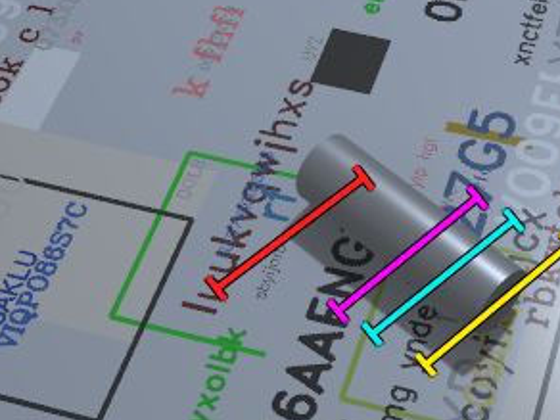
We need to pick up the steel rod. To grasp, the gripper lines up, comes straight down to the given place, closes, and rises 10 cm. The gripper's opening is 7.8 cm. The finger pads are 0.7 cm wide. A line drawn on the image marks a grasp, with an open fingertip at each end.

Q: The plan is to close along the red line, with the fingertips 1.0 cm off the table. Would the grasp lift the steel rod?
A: No.
